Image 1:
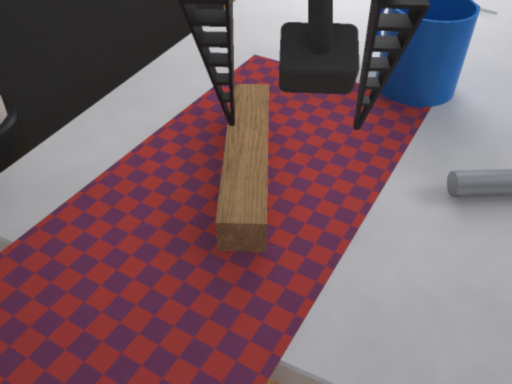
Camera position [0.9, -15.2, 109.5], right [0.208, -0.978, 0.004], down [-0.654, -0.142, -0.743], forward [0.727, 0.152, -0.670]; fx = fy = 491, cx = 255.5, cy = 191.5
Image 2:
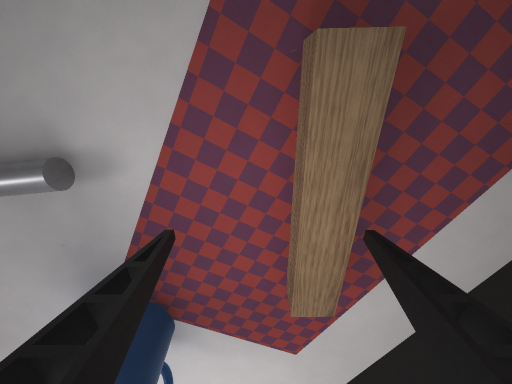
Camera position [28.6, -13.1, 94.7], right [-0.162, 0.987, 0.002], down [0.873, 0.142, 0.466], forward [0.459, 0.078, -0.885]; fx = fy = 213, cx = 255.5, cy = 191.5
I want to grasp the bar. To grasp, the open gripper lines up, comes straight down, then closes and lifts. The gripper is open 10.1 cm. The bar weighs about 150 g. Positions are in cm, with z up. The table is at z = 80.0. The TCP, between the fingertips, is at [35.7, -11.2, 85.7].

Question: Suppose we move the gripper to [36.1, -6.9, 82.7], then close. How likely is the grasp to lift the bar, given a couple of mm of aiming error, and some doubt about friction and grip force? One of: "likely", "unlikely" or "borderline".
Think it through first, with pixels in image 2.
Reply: Open fingertips: [253, 218] and [401, 218]
Their height above the table: 2.7 cm
Way in: clear.
The fingers overlap it by 0.5 cm from their tips.
Width at the pads: 3.8 cm
Once gripped, the pads press on it head-on.
Weight: about 150 g
Center of mass: [322, 208], 0.1 cm horizontally from the middle of where it's gripped
The pads can hold that.
Answer: likely

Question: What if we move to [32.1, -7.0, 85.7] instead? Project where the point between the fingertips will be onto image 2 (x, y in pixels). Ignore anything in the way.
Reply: [371, 186]

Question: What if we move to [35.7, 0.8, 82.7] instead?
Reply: [434, 228]

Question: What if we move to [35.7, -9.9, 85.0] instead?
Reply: [291, 229]

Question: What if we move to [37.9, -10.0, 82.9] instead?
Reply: [277, 235]

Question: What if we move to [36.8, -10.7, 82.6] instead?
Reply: [270, 218]

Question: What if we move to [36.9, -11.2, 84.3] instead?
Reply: [264, 235]

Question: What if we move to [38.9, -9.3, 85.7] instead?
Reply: [291, 279]
